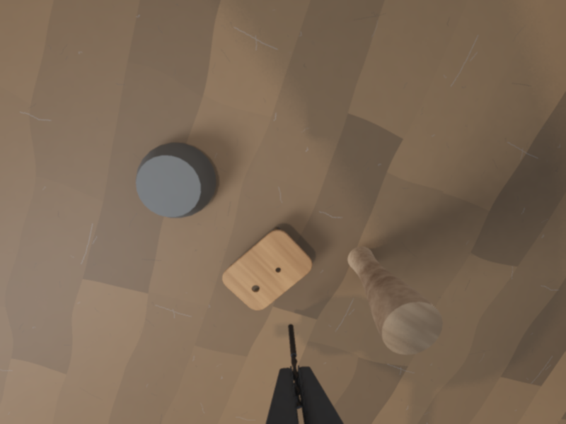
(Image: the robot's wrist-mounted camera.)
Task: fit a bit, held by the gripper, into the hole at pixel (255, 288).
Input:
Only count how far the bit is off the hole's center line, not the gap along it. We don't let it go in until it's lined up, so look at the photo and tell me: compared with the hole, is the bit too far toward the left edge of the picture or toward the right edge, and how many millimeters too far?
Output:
Toward the right edge, 18.8 mm
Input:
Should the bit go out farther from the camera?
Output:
No
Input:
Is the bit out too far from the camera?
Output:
Yes
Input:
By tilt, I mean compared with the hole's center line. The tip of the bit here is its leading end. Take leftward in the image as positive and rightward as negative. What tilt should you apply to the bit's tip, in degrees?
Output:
1.8°
